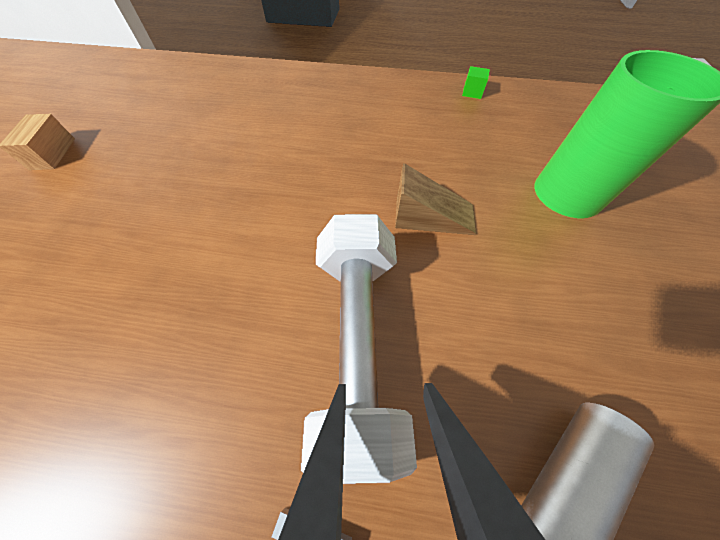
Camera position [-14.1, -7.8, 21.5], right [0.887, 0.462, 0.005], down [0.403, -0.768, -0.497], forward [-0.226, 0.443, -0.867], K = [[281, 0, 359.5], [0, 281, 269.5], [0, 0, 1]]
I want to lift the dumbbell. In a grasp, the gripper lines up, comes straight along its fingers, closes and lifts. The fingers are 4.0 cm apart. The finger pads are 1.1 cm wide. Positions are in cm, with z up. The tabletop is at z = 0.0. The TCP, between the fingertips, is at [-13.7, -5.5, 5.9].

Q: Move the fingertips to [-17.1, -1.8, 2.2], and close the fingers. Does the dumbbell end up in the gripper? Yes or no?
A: Yes

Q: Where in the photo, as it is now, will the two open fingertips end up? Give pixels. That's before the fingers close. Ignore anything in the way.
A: [332, 323] and [387, 322]

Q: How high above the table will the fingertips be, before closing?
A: 2.2 cm
